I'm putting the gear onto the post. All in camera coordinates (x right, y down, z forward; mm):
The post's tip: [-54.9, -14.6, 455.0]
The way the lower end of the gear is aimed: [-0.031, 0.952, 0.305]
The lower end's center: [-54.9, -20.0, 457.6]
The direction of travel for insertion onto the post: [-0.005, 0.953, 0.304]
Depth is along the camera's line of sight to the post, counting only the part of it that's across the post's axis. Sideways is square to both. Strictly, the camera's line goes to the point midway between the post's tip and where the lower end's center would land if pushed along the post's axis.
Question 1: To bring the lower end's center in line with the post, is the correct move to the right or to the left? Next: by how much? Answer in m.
0.0005 m left
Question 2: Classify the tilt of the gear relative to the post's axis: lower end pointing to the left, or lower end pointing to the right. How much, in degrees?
1° left
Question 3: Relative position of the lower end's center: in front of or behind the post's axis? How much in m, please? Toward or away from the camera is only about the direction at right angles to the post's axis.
0.0040 m behind
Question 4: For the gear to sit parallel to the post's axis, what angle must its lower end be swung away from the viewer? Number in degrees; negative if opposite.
0
